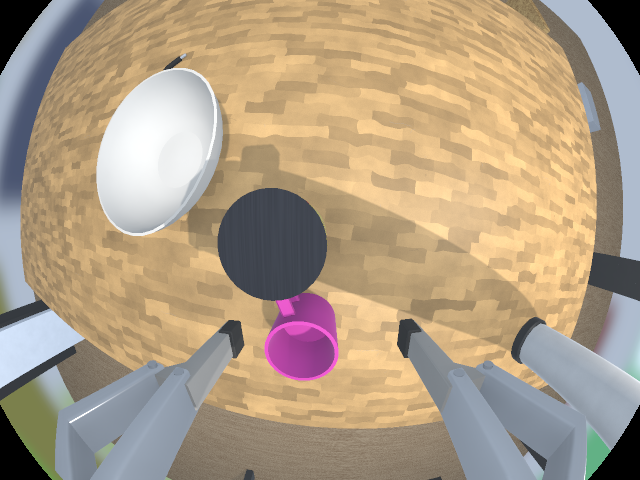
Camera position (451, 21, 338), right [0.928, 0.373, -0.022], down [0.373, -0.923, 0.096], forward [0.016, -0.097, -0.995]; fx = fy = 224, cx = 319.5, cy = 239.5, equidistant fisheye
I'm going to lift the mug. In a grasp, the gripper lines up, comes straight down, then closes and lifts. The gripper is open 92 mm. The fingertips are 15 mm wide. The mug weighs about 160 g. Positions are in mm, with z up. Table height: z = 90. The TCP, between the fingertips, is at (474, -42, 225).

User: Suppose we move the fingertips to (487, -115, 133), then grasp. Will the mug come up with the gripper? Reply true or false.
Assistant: true

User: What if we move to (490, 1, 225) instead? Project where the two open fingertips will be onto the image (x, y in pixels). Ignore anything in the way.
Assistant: (291, 282) and (451, 275)

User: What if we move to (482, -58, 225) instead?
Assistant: (248, 357) and (396, 356)
